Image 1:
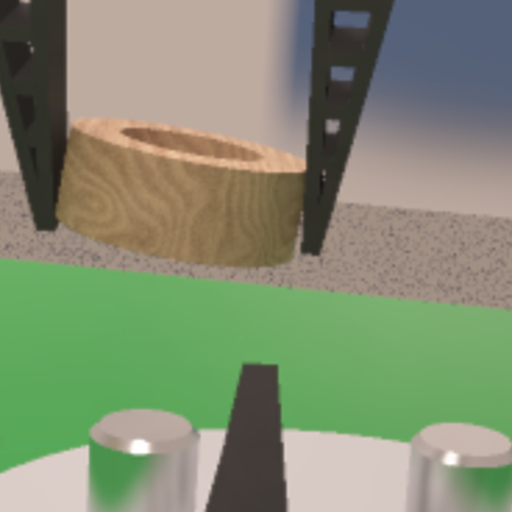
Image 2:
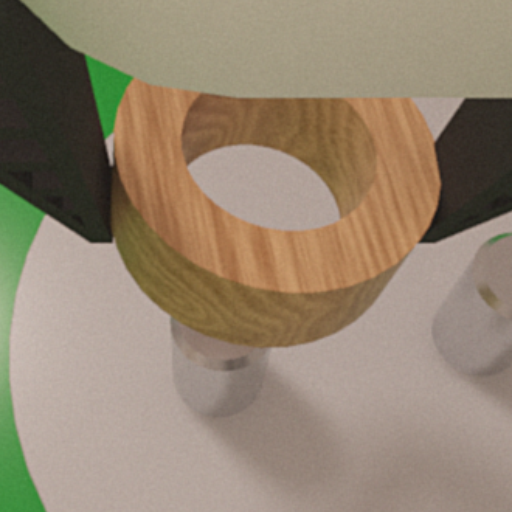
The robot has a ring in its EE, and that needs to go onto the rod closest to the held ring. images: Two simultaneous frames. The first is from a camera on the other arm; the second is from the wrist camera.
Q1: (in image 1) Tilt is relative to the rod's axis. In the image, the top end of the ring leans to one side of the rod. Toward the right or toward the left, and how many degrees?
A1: Toward the right, 7°
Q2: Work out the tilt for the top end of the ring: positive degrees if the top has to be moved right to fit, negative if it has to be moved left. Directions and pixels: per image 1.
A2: -7°
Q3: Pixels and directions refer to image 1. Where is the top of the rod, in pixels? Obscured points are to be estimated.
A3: (145, 425)
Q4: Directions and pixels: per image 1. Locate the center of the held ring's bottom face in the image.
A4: (175, 234)
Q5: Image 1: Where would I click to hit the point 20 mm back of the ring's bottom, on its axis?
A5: (191, 145)
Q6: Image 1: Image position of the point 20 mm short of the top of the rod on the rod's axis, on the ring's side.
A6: (150, 339)
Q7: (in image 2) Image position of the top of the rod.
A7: (223, 317)
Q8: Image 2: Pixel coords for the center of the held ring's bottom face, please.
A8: (255, 215)
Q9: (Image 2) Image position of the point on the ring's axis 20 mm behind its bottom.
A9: (279, 147)
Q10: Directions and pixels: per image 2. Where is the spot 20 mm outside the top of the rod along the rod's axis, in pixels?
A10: (227, 278)
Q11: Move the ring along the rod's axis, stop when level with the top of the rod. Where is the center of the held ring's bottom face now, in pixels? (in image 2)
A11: (241, 315)
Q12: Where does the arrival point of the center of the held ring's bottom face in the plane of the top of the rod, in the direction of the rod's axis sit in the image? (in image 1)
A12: (164, 425)
